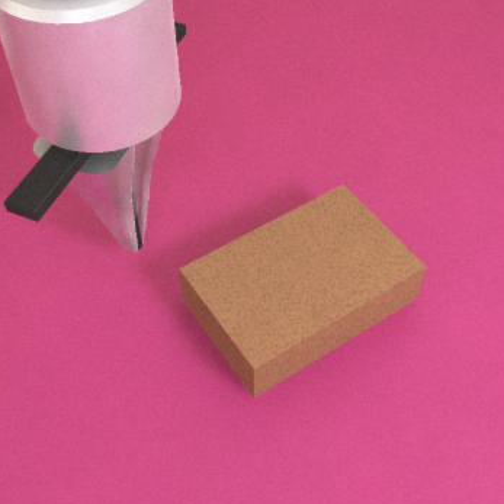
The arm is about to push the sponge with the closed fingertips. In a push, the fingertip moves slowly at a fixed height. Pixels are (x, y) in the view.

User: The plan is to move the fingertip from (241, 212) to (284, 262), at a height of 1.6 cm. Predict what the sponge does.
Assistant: It slides along with almost no turn.
